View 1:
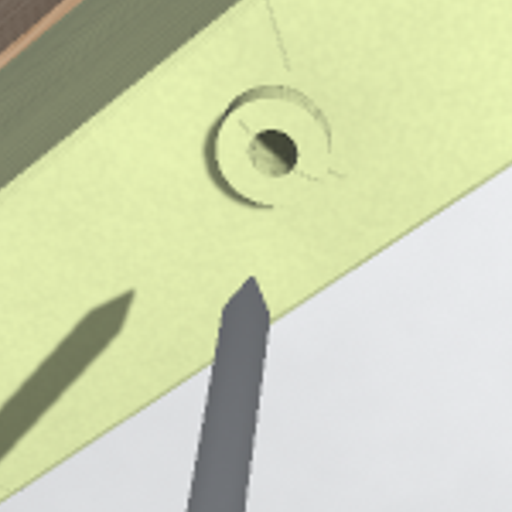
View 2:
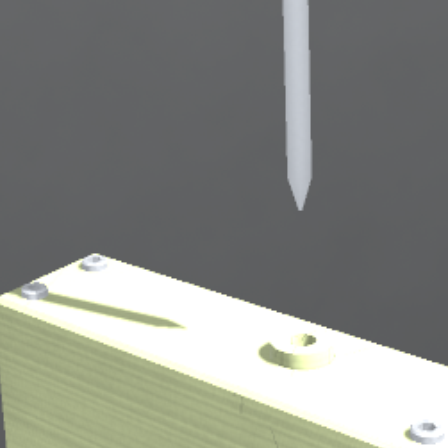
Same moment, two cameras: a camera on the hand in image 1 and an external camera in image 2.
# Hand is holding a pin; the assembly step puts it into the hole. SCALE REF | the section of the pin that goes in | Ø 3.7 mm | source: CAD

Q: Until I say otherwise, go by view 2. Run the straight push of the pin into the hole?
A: Yes. It's lined up and straight, so push it straight in.
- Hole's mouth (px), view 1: [273, 153]
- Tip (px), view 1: [252, 279]
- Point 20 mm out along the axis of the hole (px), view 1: [254, 265]
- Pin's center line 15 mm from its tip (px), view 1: [235, 386]
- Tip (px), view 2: [300, 210]
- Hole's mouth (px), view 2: [302, 340]
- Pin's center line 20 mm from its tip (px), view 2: [297, 87]
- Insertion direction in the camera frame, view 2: [0.07, 0.94, 0.33]
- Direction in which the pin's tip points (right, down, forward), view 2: [0.07, 0.94, 0.34]
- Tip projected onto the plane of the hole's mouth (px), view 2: [303, 340]
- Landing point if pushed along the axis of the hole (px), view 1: [273, 152]
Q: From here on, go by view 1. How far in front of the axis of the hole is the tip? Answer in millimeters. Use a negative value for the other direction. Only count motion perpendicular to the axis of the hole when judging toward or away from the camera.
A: 0
